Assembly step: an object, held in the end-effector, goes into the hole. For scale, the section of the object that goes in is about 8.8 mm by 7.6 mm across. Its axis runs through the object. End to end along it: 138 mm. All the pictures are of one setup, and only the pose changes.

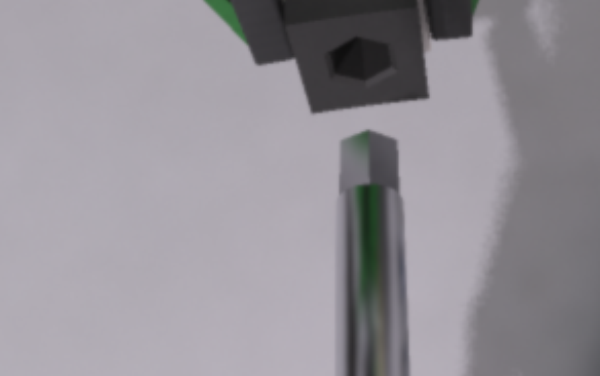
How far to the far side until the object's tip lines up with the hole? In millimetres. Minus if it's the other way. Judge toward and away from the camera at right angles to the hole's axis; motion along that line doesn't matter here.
-2

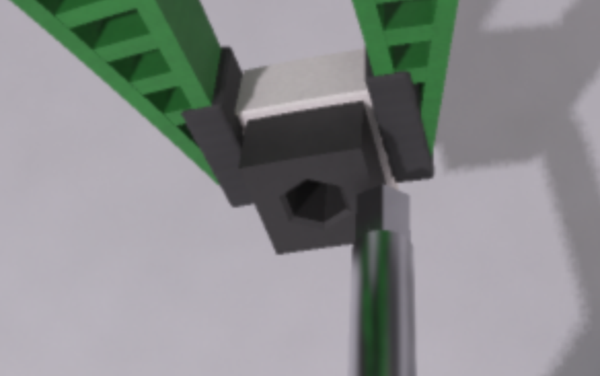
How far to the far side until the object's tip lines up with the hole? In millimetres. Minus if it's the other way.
2
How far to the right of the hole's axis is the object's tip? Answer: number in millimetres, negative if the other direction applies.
10

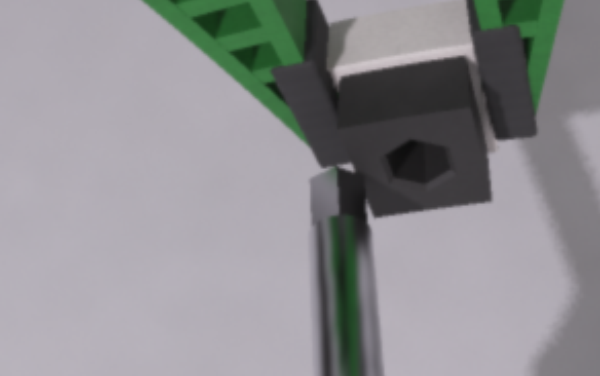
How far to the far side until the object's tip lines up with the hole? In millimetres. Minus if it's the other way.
-4
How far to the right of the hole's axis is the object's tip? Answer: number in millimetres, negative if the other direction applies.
-11

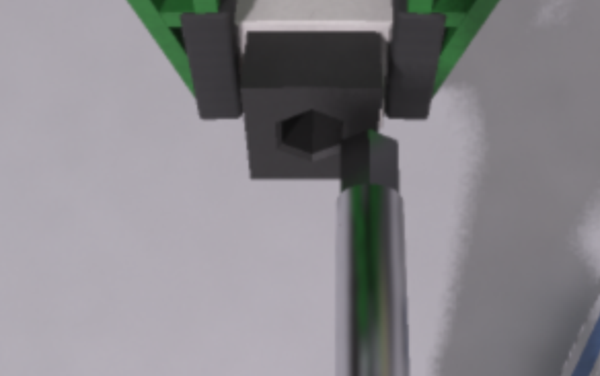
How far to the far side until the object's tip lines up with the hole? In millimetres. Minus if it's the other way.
0
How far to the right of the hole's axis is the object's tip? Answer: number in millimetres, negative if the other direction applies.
8

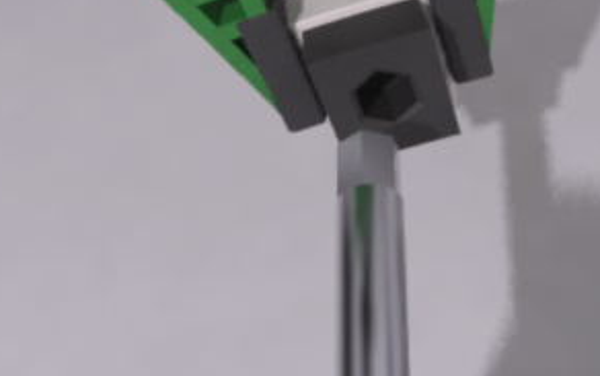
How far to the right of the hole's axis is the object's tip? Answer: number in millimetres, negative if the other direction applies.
-4

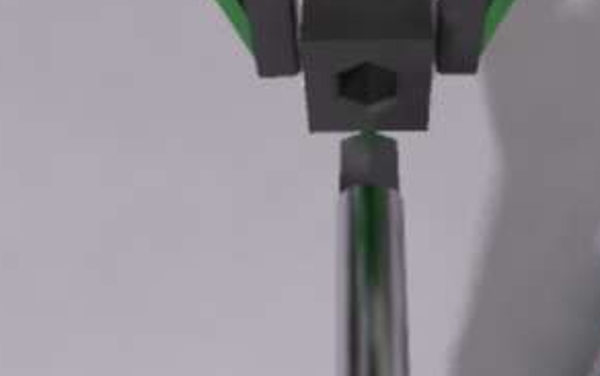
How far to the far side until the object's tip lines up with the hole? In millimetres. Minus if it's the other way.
0
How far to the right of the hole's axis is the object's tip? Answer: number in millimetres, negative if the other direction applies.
0

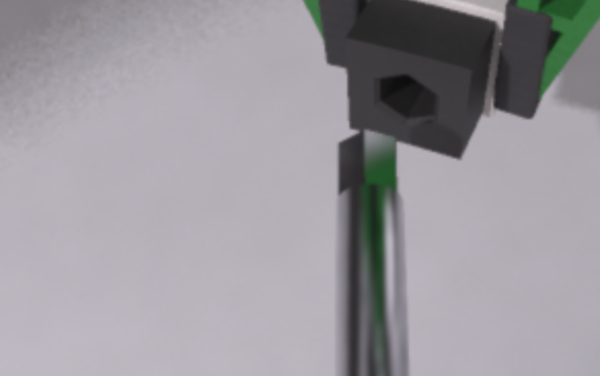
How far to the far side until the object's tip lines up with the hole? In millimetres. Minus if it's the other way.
1
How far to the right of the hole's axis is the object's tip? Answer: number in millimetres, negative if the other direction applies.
-1
